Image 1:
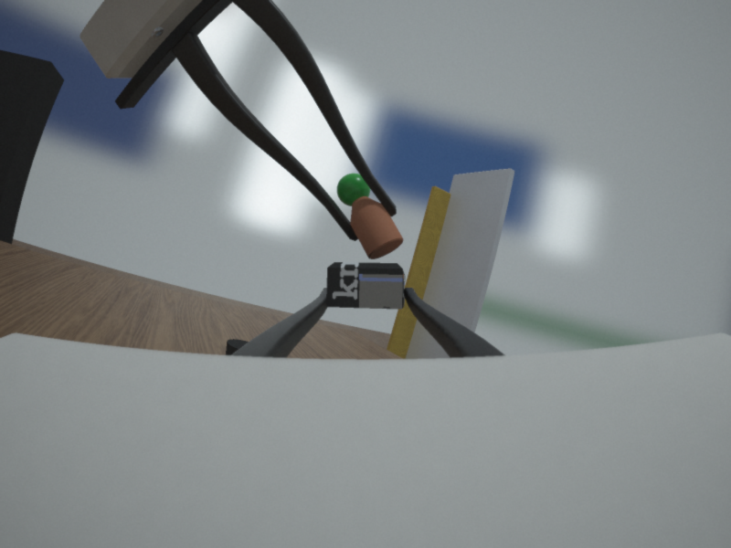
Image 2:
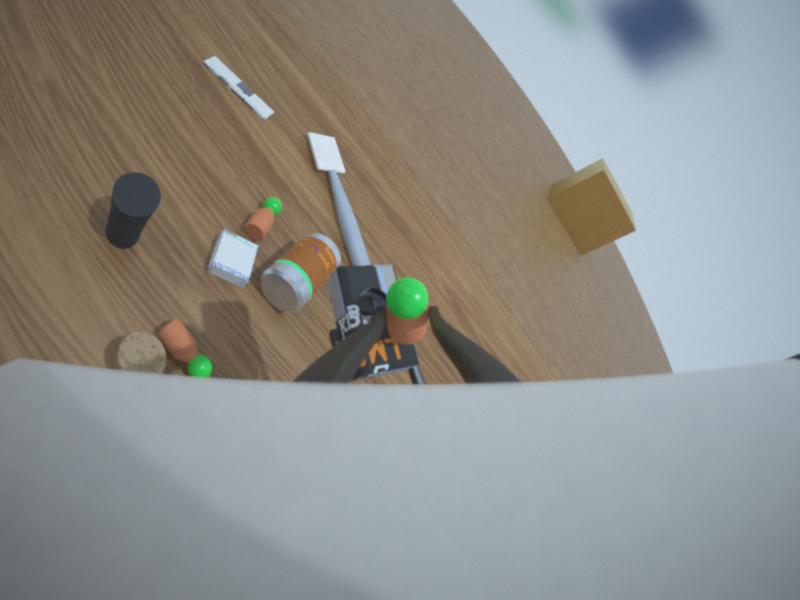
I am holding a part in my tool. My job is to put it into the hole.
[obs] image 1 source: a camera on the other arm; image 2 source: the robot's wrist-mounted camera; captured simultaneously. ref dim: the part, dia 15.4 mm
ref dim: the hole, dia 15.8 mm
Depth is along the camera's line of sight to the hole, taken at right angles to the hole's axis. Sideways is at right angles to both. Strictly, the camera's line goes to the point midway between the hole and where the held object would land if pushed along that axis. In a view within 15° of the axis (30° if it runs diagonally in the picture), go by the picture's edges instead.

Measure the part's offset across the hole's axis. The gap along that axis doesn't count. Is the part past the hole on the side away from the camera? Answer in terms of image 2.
Yes
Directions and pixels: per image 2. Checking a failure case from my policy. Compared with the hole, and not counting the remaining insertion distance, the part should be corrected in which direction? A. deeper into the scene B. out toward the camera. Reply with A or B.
B
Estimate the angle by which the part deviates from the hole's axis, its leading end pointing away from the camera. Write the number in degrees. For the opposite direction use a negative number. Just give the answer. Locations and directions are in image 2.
+25
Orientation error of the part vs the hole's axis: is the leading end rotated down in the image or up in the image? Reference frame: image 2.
Down
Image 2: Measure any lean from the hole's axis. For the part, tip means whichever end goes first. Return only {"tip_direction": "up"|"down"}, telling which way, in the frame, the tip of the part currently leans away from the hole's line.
{"tip_direction": "down"}
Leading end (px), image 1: (386, 249)
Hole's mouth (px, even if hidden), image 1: (369, 267)
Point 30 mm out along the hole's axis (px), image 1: (370, 197)
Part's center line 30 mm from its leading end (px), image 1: (352, 187)
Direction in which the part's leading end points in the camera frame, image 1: [0.45, 0.86, -0.23]
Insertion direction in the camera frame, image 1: [-0.02, 1.00, -0.06]
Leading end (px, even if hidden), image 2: (407, 326)
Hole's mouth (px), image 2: (376, 306)
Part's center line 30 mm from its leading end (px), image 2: (407, 297)
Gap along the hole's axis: 6.2 mm
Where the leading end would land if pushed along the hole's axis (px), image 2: (399, 330)
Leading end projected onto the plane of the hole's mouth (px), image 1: (386, 265)
